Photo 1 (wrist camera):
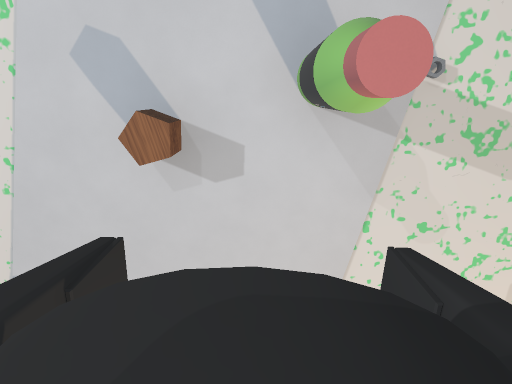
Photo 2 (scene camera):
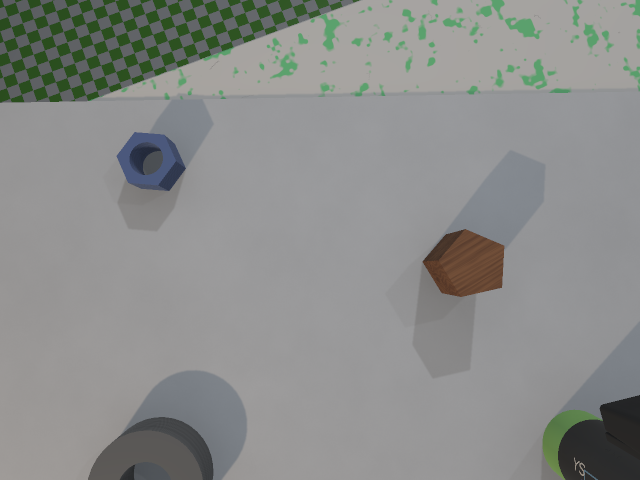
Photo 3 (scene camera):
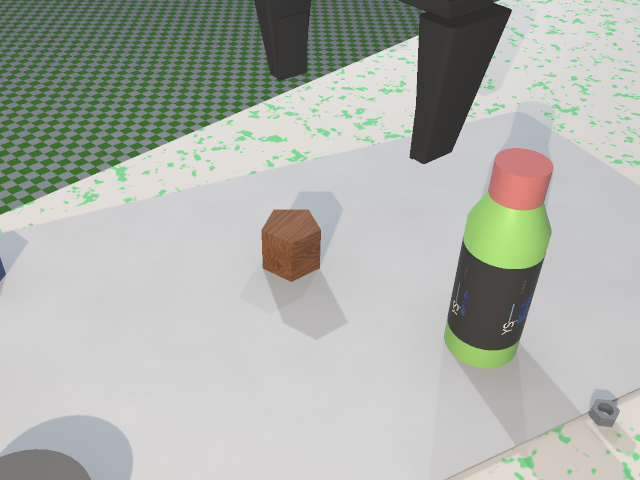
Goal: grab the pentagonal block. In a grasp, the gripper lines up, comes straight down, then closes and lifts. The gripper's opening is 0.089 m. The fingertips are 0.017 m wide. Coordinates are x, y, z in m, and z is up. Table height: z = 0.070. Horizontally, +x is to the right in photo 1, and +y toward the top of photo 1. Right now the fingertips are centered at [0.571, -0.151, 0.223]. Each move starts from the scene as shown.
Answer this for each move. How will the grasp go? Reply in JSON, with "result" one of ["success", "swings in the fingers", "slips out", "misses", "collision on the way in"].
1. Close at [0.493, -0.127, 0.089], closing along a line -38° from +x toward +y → {"result": "success"}
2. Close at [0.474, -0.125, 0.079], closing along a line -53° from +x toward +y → {"result": "success"}
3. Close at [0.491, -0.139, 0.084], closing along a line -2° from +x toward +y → {"result": "success"}
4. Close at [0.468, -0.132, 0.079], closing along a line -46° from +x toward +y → {"result": "slips out"}
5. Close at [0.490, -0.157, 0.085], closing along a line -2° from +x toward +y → {"result": "misses"}
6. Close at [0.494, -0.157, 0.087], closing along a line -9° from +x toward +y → {"result": "misses"}
